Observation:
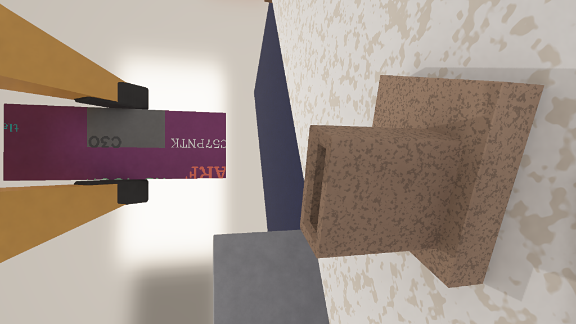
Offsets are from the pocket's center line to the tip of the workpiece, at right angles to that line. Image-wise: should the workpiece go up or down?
Down
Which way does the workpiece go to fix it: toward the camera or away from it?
Toward the camera, 33.6 mm.
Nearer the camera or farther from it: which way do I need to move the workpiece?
Nearer the camera.
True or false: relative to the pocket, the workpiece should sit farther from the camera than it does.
False
